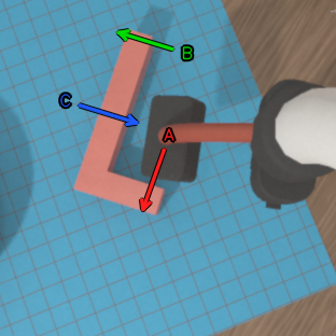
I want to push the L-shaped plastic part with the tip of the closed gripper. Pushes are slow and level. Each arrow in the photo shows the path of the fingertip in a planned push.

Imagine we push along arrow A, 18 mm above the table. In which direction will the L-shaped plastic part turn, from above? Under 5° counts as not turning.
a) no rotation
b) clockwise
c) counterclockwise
b
